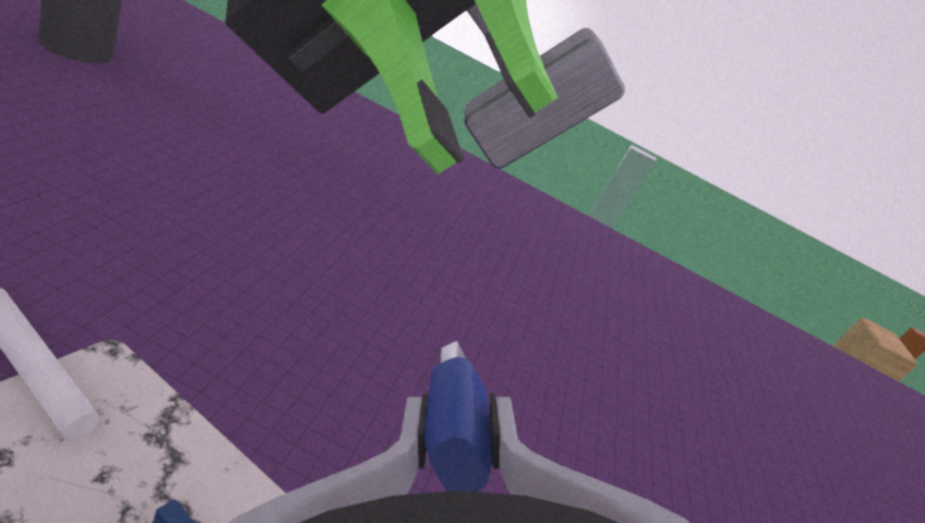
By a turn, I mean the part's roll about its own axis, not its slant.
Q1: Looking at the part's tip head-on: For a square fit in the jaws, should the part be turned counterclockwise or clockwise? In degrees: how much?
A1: counterclockwise, 26 degrees
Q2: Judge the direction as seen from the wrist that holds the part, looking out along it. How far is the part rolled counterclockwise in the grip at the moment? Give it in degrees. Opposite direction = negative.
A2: 26
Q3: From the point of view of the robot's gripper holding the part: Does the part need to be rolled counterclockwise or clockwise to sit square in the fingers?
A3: clockwise
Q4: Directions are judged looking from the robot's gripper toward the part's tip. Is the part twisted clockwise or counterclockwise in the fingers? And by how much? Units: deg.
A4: counterclockwise, 26 degrees
